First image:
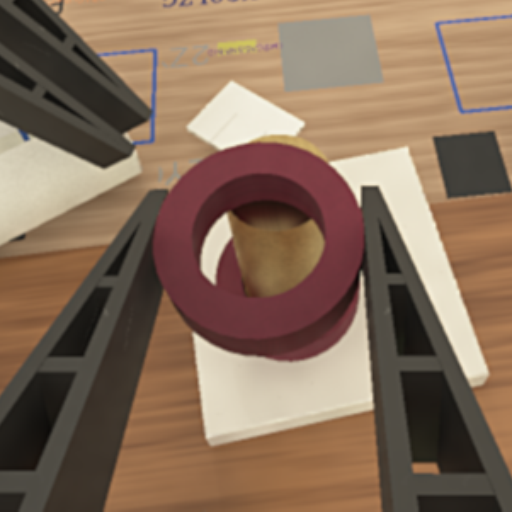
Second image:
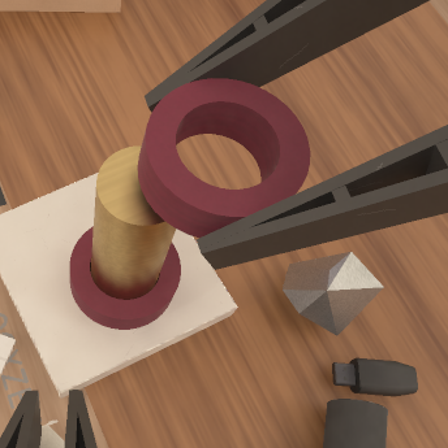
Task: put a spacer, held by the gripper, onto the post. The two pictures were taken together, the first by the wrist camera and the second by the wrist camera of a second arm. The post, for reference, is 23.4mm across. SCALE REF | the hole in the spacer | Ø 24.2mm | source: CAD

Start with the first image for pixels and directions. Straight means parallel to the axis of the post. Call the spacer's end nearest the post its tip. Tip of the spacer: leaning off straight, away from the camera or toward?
Away

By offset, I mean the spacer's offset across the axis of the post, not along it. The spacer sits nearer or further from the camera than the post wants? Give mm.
Nearer, 17 mm.

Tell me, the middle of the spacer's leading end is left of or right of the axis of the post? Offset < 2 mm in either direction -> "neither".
Left

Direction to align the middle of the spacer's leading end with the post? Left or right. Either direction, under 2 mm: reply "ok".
Right

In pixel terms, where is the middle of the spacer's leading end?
(263, 256)

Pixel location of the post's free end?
(276, 180)

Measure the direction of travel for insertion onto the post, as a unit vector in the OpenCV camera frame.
[0.05, 0.60, 0.80]

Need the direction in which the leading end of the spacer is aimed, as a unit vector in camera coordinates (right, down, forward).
[0.06, 0.56, 0.83]

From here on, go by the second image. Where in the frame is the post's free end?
(142, 184)

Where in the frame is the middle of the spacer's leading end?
(213, 173)

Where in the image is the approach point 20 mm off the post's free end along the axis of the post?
(154, 129)

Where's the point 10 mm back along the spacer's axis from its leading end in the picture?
(226, 147)

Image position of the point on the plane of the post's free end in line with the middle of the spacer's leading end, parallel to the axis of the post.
(212, 176)

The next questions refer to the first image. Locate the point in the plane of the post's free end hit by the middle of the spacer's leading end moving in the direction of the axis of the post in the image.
(264, 258)
